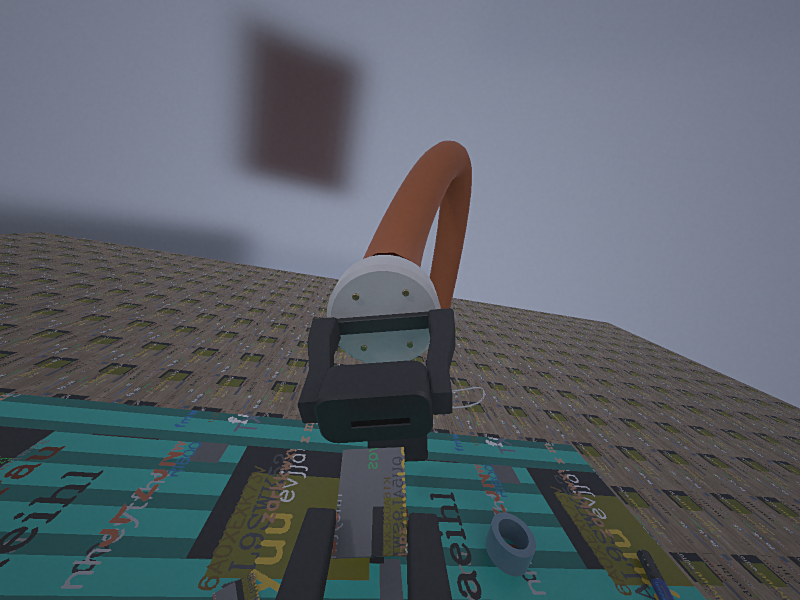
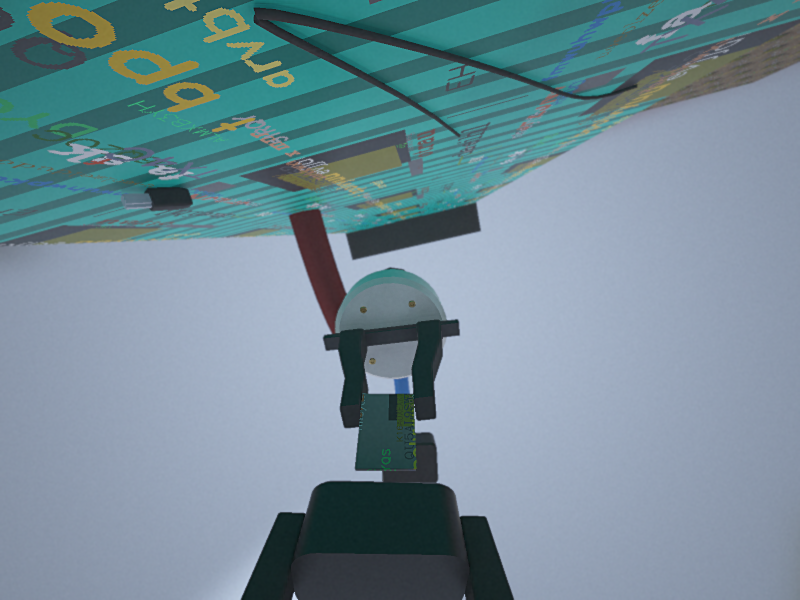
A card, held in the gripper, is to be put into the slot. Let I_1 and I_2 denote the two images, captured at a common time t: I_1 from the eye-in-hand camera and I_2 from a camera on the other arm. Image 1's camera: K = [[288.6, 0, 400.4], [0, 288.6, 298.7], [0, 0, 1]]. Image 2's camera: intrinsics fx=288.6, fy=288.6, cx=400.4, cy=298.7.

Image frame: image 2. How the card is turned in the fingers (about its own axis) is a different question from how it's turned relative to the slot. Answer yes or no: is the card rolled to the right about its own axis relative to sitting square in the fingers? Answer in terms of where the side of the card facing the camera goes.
Yes

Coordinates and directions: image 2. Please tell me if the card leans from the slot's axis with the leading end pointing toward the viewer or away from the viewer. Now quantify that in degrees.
21 degrees away

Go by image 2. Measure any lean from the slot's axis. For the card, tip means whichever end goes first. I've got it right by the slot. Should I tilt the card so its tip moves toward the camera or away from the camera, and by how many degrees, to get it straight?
Tip toward the camera, 21°

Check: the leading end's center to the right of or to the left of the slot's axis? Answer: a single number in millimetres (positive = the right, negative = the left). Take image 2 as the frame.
-2.0

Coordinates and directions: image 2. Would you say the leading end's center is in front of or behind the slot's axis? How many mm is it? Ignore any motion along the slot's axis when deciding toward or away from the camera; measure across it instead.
1.6 mm in front

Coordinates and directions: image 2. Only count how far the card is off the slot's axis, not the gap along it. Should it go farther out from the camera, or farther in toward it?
Farther out from the camera, 1.6 mm.
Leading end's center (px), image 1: (373, 449)
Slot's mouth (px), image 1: (380, 423)
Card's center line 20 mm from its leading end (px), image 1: (371, 510)
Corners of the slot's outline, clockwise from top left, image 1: (350, 422), (409, 418), (409, 424), (351, 427)
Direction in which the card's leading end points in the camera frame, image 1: [-0.03, -0.71, 0.71]
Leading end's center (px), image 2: (385, 470)
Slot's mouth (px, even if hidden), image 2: (390, 502)
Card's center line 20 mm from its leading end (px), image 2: (387, 419)
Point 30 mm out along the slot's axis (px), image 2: (391, 434)
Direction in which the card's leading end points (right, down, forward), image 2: [0.00, 0.67, -0.74]
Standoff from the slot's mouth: 11.2 mm
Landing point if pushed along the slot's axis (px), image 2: (384, 499)
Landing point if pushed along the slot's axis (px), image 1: (375, 426)

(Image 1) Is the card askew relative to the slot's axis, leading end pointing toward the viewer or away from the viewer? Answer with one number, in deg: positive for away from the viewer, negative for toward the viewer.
-21

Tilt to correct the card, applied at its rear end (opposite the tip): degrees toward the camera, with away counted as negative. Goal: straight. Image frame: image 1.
21°

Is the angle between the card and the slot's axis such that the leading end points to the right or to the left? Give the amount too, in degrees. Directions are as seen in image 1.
3 degrees left
